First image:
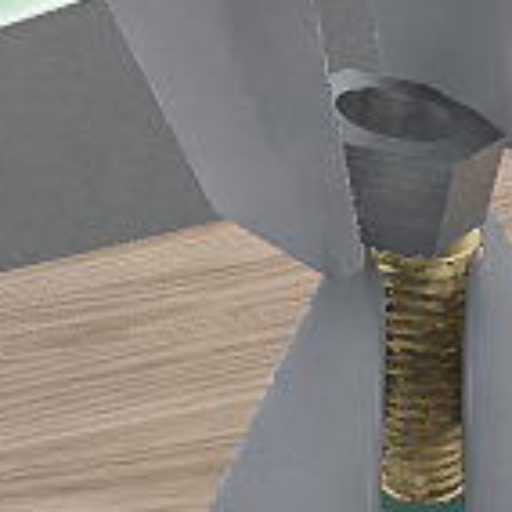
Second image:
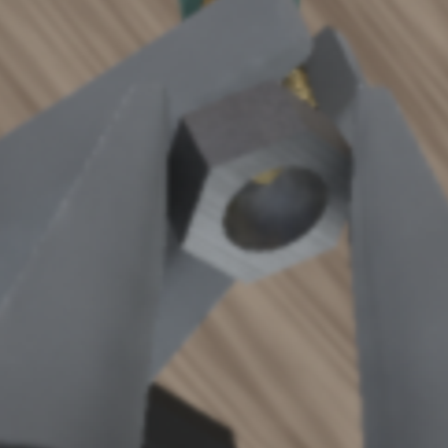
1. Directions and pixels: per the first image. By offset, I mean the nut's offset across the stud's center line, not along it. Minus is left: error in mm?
-4.2 mm
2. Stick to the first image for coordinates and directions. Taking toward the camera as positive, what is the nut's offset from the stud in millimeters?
1.4 mm
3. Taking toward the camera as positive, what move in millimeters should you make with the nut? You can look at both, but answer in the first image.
-1.4 mm
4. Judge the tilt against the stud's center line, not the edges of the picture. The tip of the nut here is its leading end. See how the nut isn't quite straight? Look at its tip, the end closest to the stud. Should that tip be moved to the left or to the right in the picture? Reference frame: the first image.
Right
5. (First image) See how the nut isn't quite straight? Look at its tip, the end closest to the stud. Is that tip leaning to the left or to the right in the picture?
Left
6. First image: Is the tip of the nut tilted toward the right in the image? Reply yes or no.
no
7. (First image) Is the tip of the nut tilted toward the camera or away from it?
toward
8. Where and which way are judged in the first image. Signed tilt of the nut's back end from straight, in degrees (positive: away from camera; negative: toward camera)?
+7°
